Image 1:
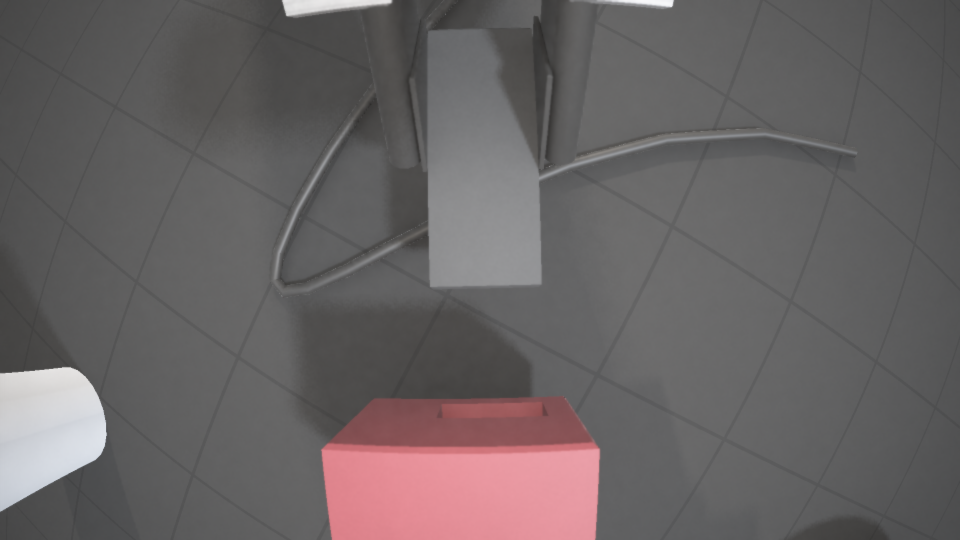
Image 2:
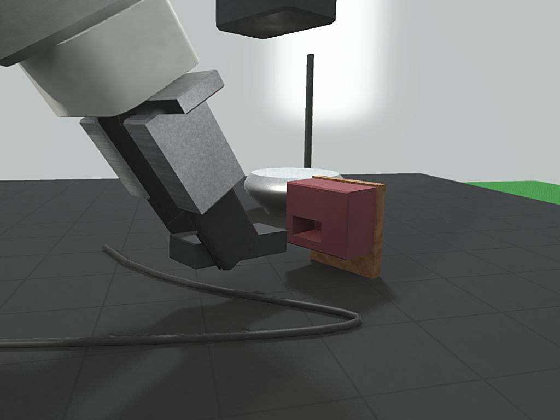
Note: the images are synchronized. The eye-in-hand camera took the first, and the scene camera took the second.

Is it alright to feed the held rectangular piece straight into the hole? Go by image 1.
No. Swing the held rectangular piece's back end 3° to the far side, pivoting on its tip. Shift the held rectangular piece 0.0009 m right. Then guide it straight in.
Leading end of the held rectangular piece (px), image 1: (485, 286)
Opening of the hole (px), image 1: (492, 410)
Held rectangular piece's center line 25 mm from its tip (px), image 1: (483, 168)
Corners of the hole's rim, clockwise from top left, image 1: (441, 404), (542, 402), (548, 415), (436, 418)
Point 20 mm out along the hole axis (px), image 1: (490, 317)
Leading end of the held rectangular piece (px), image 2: (273, 236)
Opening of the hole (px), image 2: (306, 228)
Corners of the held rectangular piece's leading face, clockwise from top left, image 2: (260, 224), (287, 231), (286, 250), (259, 242)
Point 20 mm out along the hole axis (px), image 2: (280, 234)
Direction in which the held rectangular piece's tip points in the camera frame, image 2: [0.73, -0.08, 0.68]
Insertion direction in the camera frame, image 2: [0.73, -0.13, 0.67]
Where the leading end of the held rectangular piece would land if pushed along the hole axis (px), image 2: (307, 228)
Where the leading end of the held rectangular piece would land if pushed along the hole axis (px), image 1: (488, 410)
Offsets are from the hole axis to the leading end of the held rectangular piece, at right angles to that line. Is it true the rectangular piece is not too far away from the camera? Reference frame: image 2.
Yes
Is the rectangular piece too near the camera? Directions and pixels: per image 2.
Yes
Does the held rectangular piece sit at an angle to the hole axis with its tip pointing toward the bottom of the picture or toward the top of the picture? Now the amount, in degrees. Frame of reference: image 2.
3° down
